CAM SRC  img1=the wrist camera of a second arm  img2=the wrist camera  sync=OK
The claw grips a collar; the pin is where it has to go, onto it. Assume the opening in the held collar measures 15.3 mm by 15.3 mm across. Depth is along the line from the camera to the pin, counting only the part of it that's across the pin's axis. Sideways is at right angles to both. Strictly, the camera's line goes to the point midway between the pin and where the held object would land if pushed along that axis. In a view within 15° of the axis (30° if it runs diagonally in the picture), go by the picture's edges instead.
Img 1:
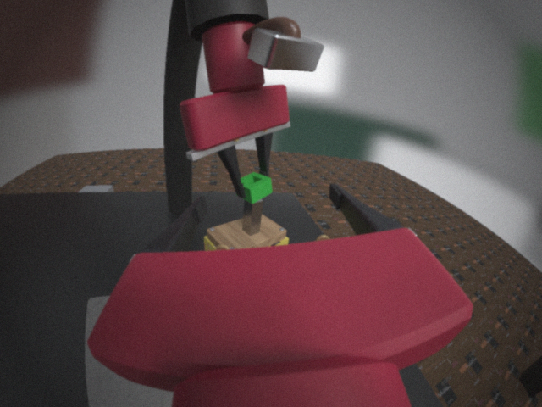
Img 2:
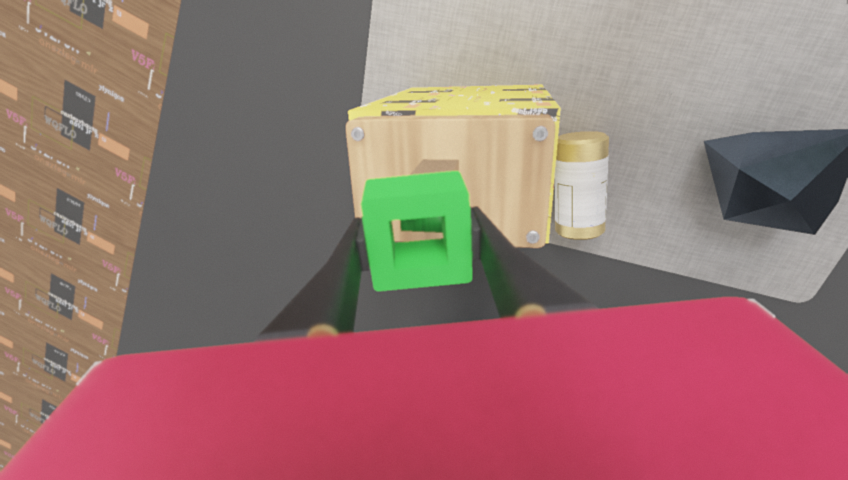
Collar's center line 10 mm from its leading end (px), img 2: (418, 232)
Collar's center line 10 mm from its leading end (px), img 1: (252, 185)
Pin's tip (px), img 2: (421, 211)
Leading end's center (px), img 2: (416, 218)
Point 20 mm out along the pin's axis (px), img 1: (255, 182)
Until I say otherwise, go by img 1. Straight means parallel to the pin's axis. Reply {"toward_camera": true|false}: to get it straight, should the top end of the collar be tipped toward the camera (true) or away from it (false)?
{"toward_camera": false}
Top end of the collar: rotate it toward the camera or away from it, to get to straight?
Away
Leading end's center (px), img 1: (254, 193)
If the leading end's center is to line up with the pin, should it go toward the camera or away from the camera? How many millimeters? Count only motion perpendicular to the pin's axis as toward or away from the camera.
0.0 mm
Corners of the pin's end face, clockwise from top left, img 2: (397, 188), (443, 189), (443, 233), (400, 231)
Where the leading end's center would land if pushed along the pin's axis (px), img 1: (253, 199)
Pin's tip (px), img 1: (253, 199)
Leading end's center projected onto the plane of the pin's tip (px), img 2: (421, 211)
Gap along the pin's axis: 6.6 mm
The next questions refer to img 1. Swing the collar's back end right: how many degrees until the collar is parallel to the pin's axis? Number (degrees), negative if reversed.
13
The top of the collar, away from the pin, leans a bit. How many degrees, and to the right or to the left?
13° to the left
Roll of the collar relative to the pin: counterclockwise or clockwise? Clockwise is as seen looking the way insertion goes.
Counterclockwise
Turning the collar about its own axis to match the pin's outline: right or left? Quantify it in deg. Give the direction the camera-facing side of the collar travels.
2° left
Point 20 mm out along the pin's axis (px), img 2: (407, 235)
